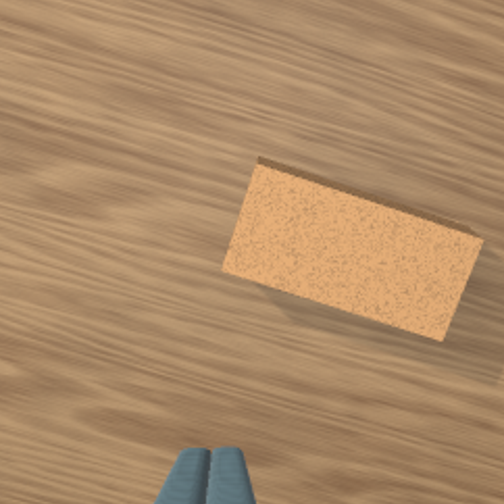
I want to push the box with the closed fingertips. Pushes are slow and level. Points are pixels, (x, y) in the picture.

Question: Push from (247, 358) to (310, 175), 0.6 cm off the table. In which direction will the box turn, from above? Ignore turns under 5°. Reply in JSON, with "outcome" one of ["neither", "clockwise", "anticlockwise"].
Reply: {"outcome": "clockwise"}
